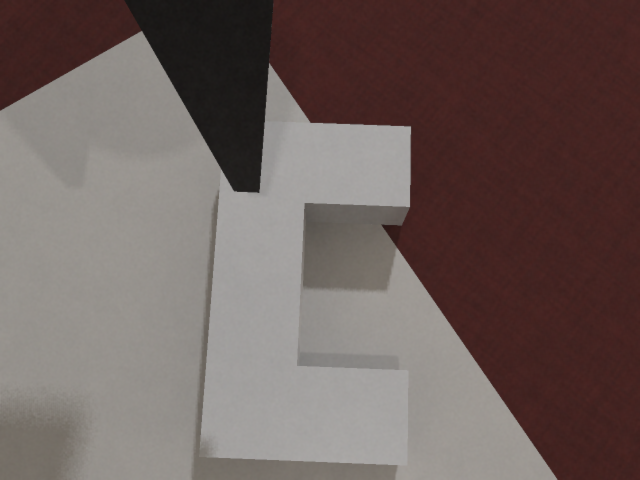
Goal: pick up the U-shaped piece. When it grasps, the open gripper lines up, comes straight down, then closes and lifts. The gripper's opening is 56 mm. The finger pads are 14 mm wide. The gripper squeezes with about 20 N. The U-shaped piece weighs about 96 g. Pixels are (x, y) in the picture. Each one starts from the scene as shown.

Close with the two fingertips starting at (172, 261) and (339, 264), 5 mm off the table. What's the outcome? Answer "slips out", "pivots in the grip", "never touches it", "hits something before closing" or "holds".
holds

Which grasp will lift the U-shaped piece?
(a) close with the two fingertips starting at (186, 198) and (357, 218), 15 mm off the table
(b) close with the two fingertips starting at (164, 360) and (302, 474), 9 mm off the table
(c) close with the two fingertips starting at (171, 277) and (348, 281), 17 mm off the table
(c)

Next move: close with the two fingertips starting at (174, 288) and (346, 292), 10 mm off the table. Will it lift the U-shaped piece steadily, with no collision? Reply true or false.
true

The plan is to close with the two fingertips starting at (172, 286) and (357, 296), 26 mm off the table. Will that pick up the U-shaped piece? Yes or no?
No

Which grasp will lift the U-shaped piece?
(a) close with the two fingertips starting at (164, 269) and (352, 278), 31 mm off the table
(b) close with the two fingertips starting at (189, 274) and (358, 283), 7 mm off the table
(b)
